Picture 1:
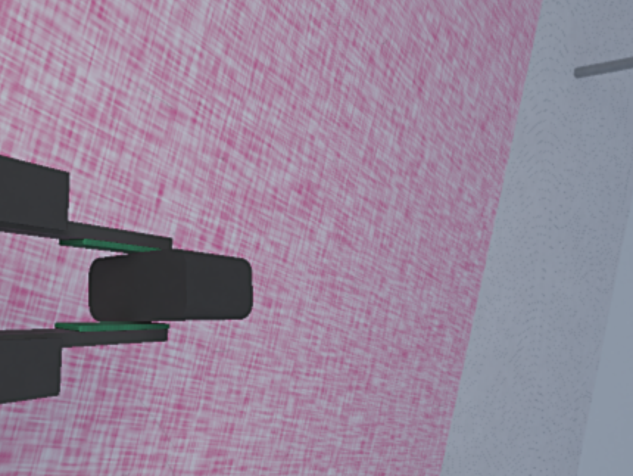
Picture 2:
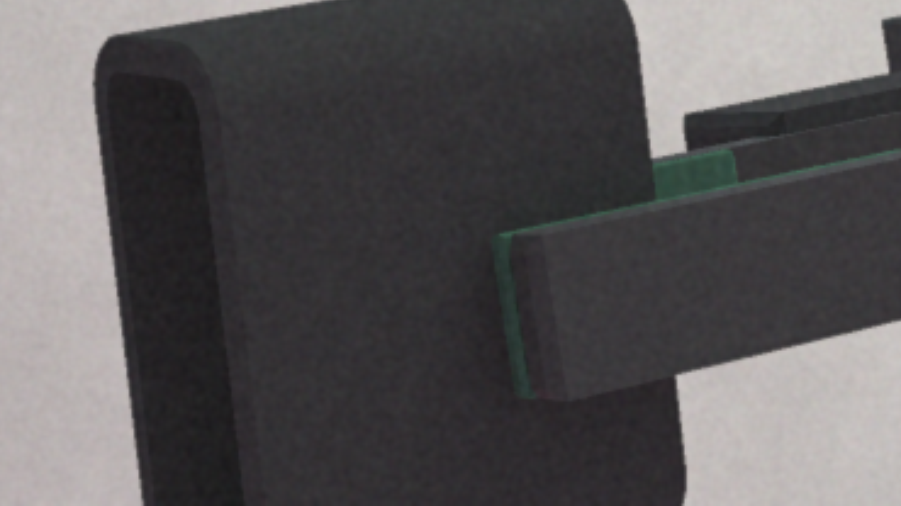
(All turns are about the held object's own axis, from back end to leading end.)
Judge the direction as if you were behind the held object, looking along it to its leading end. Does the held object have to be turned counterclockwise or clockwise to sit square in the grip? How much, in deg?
5° clockwise
